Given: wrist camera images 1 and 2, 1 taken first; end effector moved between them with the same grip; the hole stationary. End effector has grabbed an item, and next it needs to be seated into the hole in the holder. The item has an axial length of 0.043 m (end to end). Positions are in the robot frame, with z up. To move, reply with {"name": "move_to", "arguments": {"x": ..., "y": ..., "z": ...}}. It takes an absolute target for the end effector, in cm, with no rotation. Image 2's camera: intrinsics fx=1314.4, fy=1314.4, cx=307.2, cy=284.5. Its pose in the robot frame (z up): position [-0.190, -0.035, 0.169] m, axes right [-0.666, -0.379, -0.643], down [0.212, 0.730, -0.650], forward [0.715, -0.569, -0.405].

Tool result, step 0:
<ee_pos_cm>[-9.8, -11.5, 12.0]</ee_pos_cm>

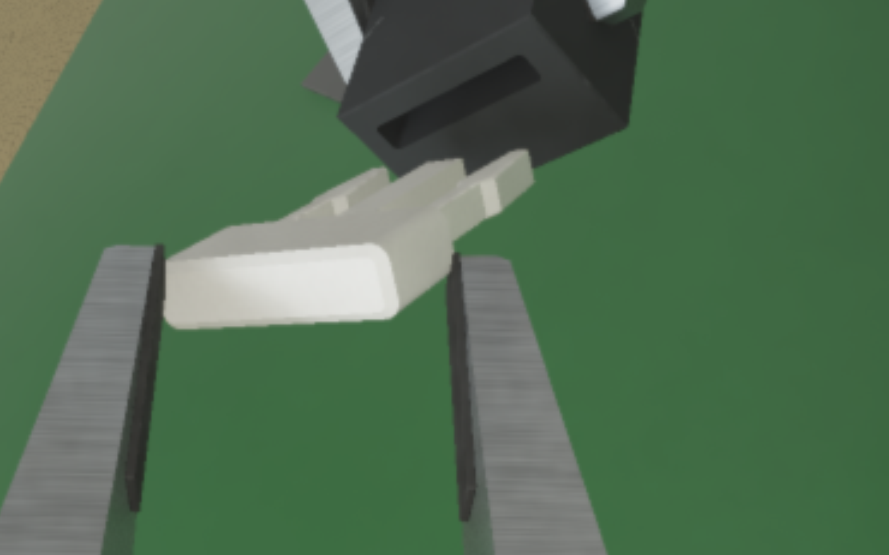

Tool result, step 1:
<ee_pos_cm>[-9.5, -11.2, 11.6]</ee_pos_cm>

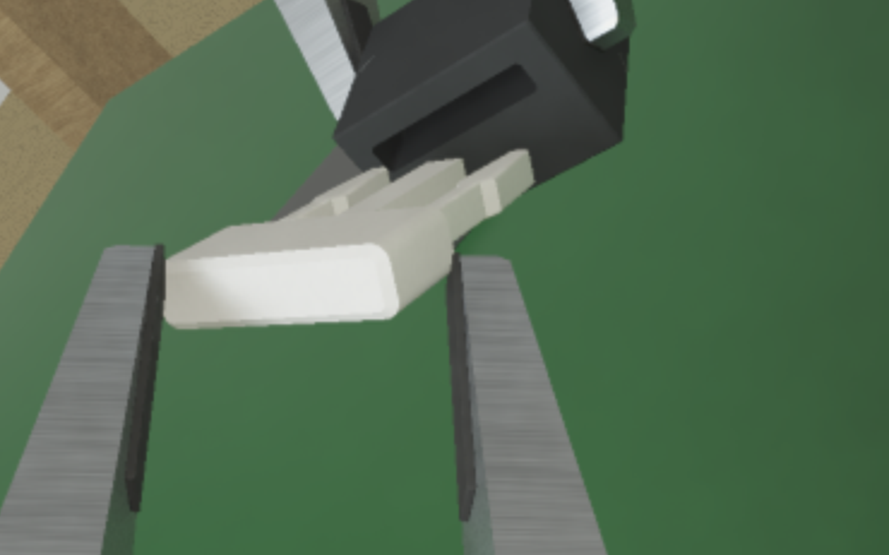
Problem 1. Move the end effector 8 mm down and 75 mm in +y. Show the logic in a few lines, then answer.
Now at [-9.5, -11.2, 11.6]
Move by [0.0, 7.5, -0.8]
x: -9.5 + 0.0 = -9.5
y: -11.2 + 7.5 = -3.7
z: 11.6 - 0.8 = 10.8
=> {"name": "move_to", "arguments": {"x": -9.5, "y": -3.7, "z": 10.8}}
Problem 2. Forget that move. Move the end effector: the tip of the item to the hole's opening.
{"name": "move_to", "arguments": {"x": -8.9, "y": -12.6, "z": 11.6}}
